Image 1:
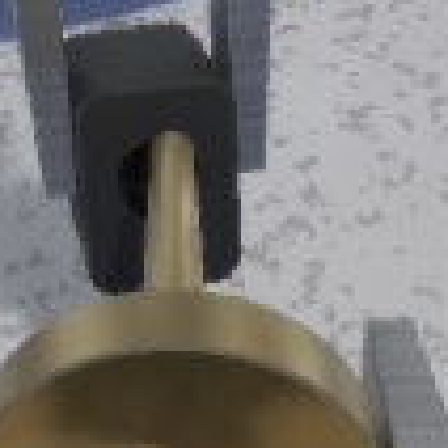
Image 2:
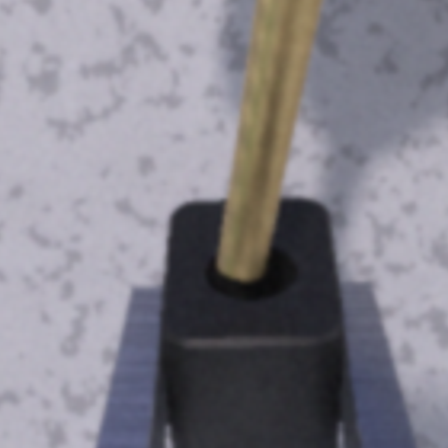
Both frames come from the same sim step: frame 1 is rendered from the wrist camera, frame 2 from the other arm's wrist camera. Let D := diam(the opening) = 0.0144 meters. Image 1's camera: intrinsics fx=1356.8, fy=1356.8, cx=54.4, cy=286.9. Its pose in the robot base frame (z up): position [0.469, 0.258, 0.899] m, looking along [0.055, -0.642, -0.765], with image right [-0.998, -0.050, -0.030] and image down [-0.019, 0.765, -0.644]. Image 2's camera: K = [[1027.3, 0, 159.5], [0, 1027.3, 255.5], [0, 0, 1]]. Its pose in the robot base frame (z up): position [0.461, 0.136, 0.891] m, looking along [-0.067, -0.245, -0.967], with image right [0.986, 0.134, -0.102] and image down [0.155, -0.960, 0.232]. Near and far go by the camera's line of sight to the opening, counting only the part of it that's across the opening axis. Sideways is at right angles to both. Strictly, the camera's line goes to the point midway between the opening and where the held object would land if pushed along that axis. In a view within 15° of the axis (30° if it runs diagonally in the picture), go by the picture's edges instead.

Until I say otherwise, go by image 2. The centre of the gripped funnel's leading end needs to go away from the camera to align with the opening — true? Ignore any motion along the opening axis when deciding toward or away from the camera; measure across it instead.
yes
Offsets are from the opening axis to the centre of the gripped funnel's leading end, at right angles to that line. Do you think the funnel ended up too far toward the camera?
Yes
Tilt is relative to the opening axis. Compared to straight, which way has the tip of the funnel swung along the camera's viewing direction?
Toward the camera
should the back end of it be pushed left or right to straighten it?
left
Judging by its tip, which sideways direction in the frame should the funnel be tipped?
Right
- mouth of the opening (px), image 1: (159, 178)
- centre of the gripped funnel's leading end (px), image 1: (172, 150)
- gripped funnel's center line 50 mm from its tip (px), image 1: (173, 329)
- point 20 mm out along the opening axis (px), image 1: (180, 226)
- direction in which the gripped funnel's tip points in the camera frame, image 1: [0.07, -0.55, 0.83]
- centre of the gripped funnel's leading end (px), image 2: (240, 267)
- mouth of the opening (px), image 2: (250, 271)
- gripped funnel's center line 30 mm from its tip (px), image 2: (275, 73)
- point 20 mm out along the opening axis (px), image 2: (248, 161)
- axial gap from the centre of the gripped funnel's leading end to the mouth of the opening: 6 mm
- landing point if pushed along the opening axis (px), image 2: (241, 301)
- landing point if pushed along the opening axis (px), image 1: (165, 136)
